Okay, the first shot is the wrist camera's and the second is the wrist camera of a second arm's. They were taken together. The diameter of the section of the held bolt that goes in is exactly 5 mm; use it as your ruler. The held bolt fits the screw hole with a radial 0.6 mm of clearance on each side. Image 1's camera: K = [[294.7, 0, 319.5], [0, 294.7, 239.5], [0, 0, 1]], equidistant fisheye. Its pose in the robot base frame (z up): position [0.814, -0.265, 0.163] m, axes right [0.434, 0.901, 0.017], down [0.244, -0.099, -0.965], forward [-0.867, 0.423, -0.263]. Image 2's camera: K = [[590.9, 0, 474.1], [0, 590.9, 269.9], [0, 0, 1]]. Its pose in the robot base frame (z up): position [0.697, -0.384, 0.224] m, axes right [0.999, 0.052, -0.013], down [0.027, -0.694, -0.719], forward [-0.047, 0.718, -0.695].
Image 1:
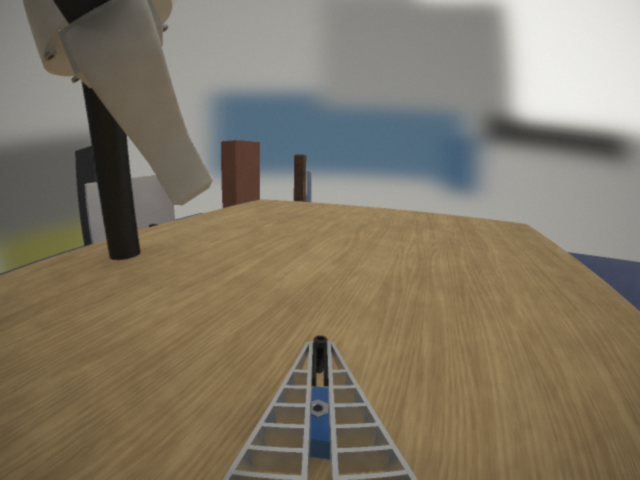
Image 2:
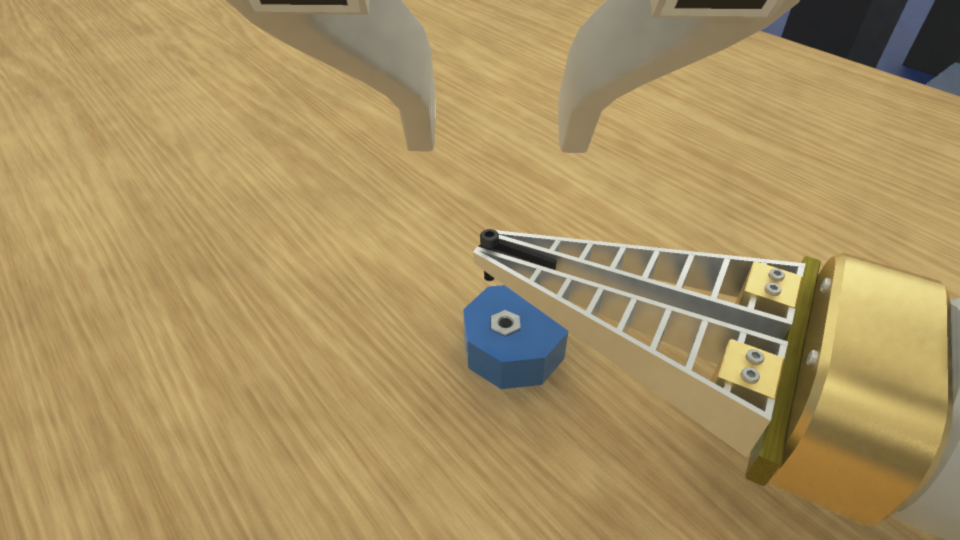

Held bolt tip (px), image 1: (319, 371)
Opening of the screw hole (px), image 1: (317, 407)
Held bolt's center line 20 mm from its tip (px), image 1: (320, 344)
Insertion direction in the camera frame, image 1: [-0.02, 0.96, 0.26]
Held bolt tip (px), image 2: (489, 277)
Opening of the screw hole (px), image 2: (505, 321)
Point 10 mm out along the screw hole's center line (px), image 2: (506, 306)
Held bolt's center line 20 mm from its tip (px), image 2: (489, 241)
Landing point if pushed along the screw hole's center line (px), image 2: (489, 314)
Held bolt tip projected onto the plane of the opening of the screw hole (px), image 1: (318, 398)

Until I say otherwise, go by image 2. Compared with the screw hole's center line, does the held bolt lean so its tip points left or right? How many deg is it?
0°

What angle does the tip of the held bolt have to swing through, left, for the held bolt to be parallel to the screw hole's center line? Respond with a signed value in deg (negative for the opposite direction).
0

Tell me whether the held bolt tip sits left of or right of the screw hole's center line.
Left

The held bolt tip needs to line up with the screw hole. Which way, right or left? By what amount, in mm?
Right, 7.5 mm

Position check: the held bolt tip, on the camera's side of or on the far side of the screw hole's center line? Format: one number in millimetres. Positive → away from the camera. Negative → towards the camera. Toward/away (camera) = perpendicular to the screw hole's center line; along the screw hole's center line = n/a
4.1

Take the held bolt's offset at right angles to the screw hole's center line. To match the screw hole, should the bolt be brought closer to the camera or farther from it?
Closer

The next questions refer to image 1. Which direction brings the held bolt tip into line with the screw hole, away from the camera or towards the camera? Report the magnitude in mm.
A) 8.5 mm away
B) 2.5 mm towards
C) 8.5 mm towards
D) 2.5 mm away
C
